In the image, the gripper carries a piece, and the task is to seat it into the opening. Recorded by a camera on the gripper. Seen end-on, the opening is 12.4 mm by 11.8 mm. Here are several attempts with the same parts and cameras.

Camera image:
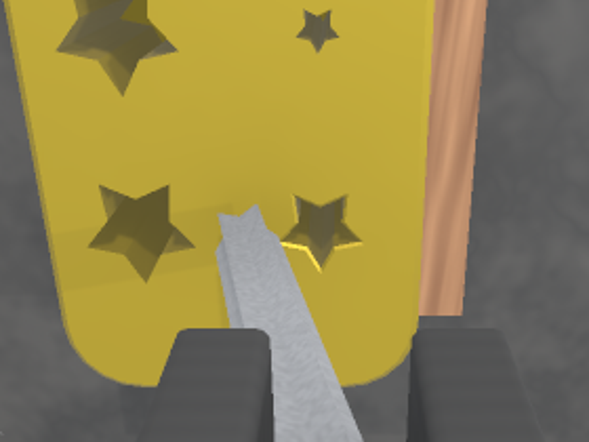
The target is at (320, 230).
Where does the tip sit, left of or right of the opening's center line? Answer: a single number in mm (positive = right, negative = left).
-11.4
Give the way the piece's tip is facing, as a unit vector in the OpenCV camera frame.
[-0.20, -0.45, 0.87]

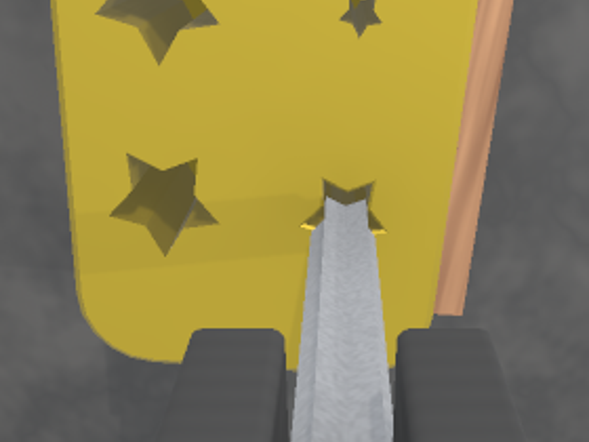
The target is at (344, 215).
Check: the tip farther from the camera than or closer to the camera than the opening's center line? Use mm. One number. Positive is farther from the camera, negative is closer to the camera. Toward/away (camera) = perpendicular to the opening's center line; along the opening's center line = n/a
0.4
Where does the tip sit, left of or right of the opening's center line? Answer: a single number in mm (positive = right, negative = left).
-0.2
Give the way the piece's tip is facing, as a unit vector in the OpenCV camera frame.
[0.00, -0.48, 0.88]

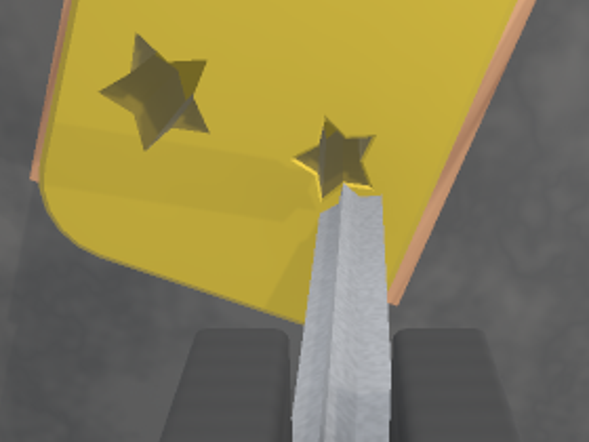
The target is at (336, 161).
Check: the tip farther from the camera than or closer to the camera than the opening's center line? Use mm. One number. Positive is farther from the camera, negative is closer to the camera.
6.7
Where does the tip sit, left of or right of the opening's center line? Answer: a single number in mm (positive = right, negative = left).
2.5
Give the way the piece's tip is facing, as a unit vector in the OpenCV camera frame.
[0.03, -0.50, 0.86]

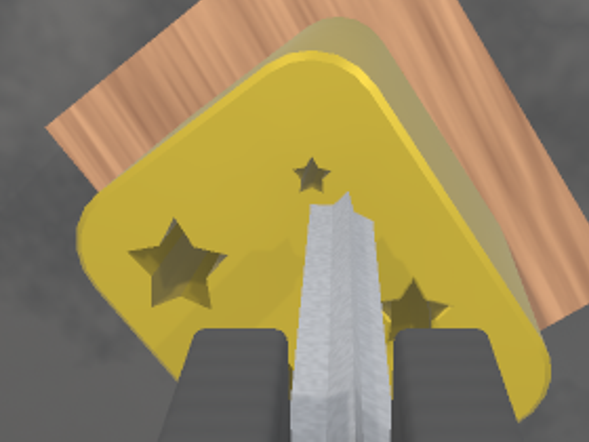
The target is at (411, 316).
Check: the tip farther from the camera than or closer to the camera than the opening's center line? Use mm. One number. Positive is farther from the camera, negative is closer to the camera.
-18.5
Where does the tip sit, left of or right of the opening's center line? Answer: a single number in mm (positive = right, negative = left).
-12.6
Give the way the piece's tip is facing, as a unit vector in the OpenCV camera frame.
[0.00, -0.48, 0.88]

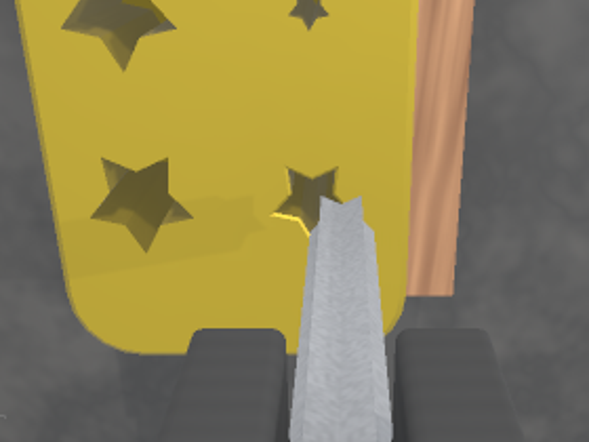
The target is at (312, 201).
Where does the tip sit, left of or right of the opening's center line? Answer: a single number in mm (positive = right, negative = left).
4.9
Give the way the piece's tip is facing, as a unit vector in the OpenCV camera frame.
[0.00, -0.48, 0.88]

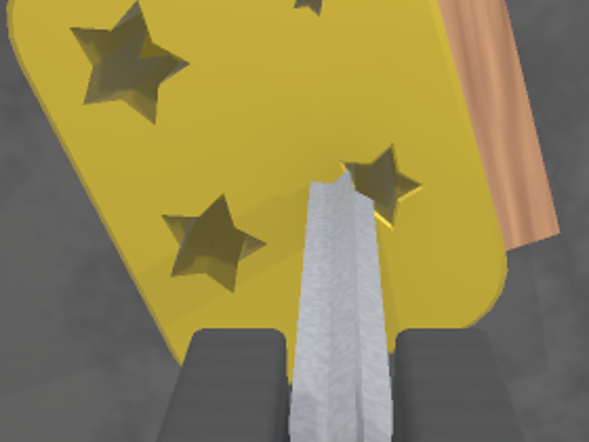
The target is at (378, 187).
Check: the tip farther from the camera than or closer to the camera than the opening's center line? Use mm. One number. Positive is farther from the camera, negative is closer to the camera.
0.5
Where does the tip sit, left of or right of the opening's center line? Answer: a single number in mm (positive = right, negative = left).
-6.2
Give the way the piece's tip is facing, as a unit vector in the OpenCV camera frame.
[0.00, -0.53, 0.85]

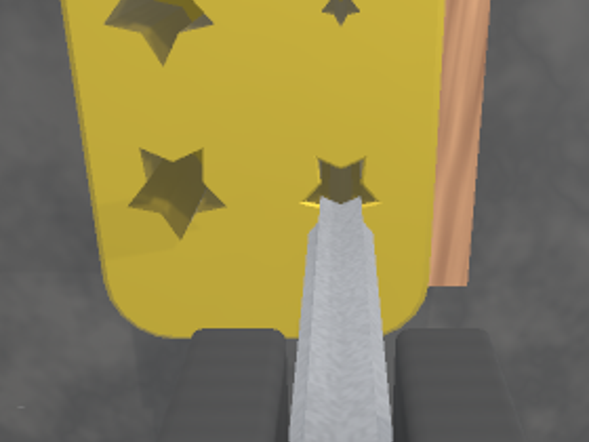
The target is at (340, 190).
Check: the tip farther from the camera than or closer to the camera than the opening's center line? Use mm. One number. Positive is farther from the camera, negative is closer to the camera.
0.0
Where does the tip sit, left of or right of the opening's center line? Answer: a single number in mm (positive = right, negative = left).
0.0
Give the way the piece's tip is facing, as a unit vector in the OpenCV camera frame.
[0.00, -0.48, 0.88]

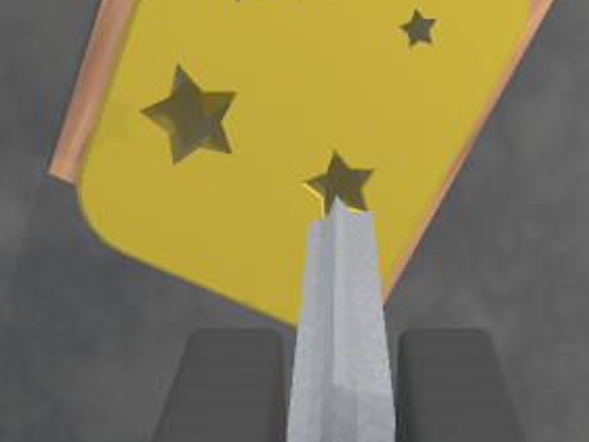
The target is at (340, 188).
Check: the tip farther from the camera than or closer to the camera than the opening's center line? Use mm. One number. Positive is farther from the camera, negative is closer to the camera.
-0.5
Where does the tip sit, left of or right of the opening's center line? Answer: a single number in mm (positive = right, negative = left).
0.3
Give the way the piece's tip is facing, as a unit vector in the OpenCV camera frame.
[0.00, -0.47, 0.88]
